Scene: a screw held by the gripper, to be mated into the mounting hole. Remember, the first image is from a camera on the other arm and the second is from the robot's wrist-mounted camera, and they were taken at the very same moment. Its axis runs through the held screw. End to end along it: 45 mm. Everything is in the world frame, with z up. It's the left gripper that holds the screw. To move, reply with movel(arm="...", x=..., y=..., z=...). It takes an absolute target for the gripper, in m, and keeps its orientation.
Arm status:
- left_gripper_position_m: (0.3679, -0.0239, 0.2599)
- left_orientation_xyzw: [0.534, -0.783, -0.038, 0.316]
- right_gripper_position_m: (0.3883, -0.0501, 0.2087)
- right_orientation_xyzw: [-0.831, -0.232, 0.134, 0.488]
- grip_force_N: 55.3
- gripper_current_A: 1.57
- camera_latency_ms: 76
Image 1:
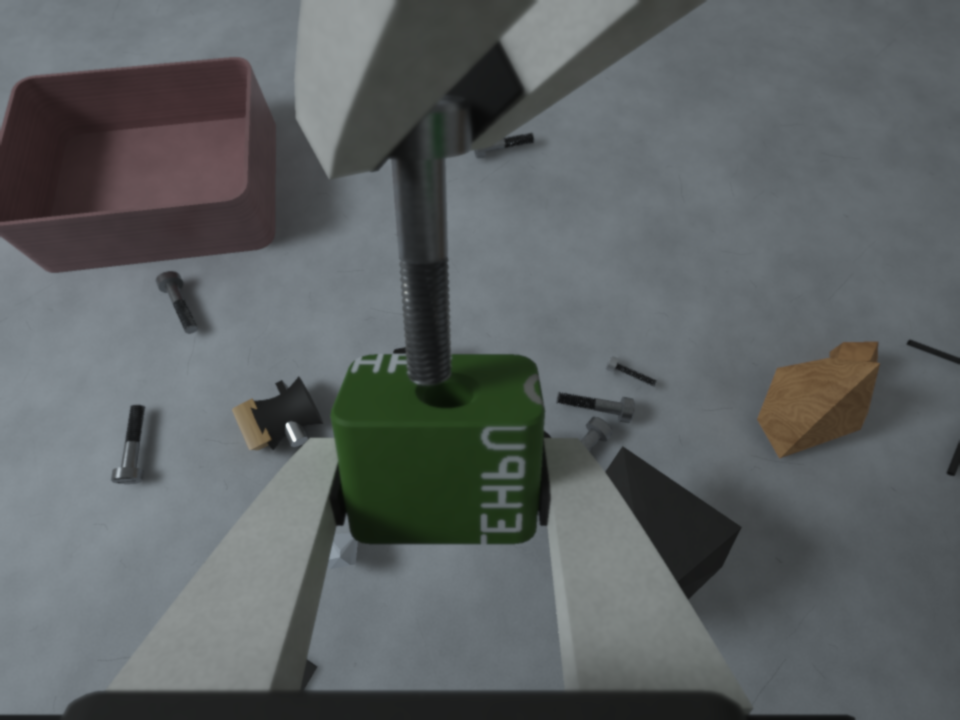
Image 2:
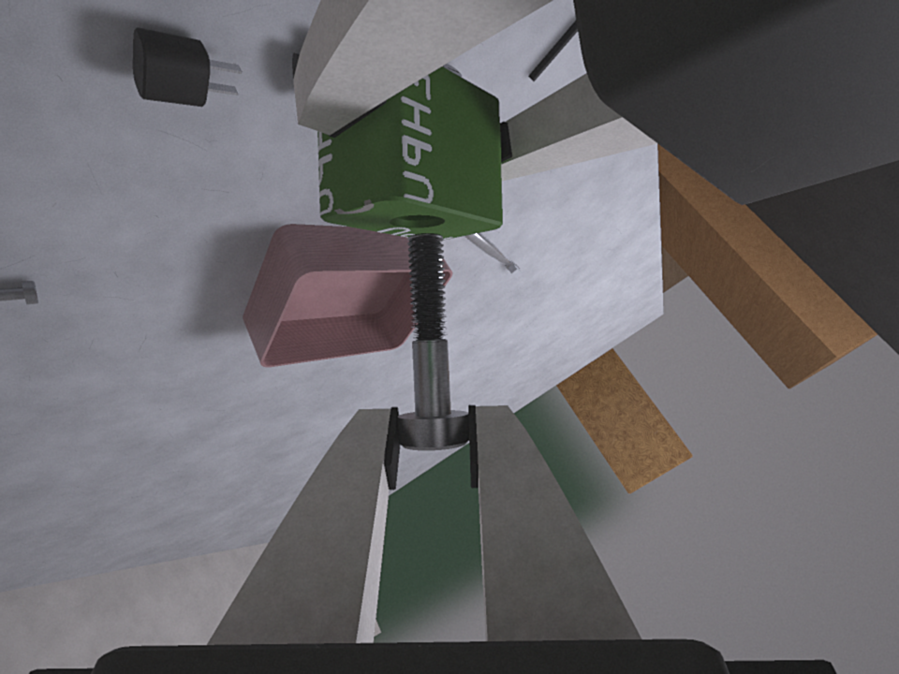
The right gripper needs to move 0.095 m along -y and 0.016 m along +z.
movel(arm="right", x=0.3883, y=-0.1451, z=0.2247)
